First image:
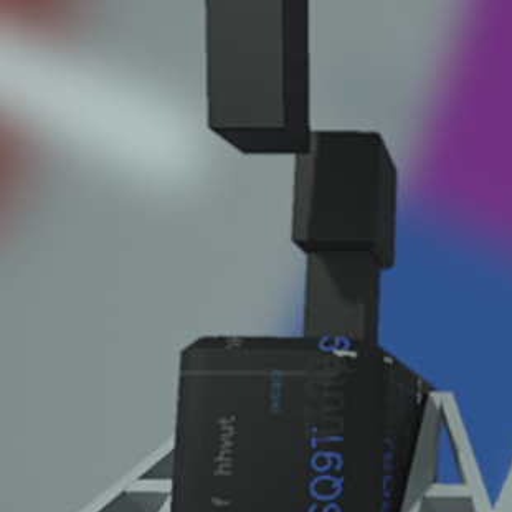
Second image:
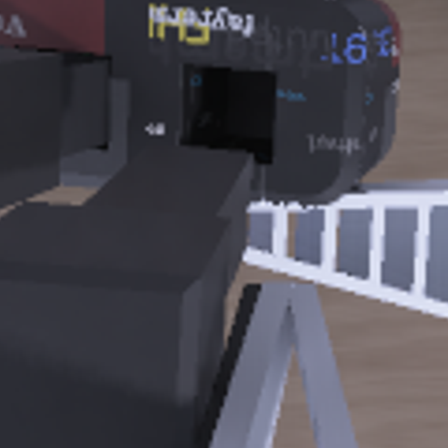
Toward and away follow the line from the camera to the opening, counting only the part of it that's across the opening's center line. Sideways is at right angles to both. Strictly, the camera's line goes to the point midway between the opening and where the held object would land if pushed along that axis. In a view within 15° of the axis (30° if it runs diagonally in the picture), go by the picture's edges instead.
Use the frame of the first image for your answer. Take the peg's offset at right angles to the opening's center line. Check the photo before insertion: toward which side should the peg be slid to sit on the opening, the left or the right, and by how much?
The right, 6.9 mm
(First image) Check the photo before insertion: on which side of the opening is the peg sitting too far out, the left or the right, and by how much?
The left, 6.9 mm
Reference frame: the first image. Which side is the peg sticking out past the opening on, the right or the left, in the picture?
left
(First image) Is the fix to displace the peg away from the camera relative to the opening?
Yes
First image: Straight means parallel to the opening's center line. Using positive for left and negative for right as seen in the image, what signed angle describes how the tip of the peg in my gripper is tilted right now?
-4°
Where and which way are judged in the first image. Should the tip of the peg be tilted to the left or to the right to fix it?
The tip should be tilted to the left.
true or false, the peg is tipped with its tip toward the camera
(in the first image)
false
